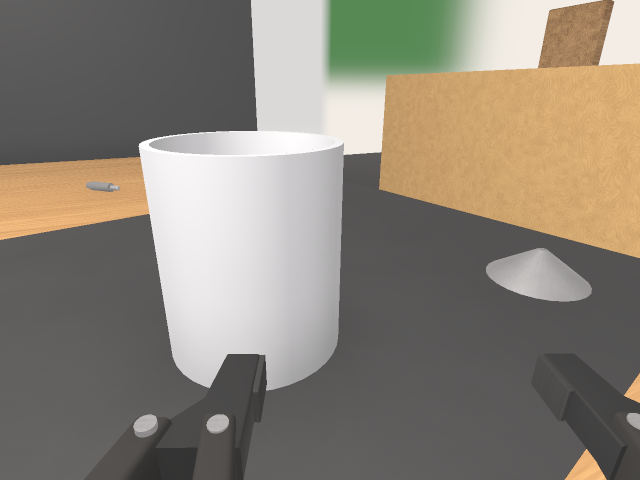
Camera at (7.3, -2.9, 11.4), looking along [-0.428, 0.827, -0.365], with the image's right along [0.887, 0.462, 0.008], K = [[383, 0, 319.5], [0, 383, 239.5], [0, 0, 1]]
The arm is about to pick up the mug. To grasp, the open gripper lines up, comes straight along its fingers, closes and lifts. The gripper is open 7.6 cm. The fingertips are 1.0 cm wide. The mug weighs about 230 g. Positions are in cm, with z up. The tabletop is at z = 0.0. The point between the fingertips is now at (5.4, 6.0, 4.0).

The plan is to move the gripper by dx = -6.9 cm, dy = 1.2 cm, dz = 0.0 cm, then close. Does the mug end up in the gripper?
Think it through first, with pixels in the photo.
Open fingertips: (135, 292) and (332, 292)
Their height above the table: 4.0 cm
Way in: clear.
The fingers overlap it by 0.9 cm from their tips.
They meet a corner or a slope.
That's too steep for friction to hold.
Answer: No.
